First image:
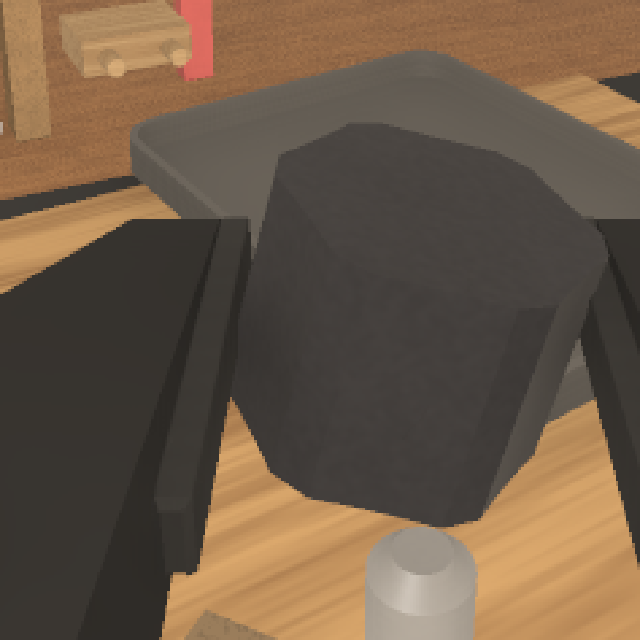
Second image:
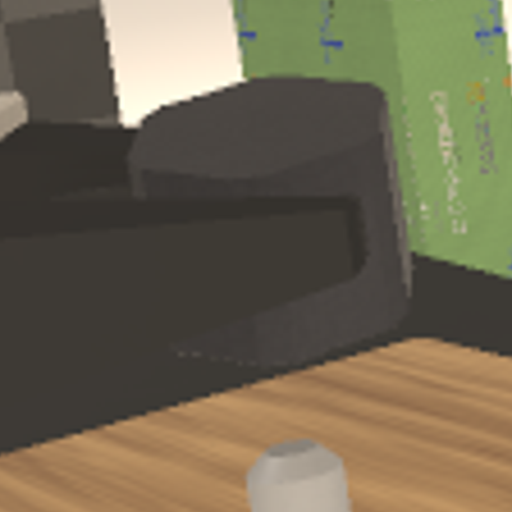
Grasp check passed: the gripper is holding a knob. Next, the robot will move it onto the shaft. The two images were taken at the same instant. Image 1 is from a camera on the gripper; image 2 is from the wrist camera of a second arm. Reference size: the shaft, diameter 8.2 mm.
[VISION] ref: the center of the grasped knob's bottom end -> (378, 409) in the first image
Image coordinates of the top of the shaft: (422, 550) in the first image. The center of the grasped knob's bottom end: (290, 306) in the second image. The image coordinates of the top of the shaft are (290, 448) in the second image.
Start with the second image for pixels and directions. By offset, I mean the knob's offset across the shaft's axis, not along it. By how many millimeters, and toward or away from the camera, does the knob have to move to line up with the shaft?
3.2 mm toward the camera.

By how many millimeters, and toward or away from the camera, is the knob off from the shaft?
3.2 mm away from the camera.

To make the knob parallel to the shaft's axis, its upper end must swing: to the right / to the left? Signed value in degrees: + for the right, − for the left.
1

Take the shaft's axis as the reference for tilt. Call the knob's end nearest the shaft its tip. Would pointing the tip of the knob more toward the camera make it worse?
No

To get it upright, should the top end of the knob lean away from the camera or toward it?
away
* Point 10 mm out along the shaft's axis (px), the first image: (426, 439)
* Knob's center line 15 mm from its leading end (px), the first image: (435, 227)
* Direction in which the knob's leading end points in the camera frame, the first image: [-0.25, 0.90, 0.35]
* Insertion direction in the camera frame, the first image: [-0.02, 0.93, 0.37]
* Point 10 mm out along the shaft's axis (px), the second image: (272, 333)
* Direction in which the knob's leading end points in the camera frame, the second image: [0.10, 0.91, 0.40]
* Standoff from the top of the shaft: 11.3 mm
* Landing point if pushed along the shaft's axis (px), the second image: (311, 434)
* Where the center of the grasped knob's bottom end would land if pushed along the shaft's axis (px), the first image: (375, 534)

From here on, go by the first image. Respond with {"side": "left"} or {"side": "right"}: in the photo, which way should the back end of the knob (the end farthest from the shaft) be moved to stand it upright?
{"side": "left"}

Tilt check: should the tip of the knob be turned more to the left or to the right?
right
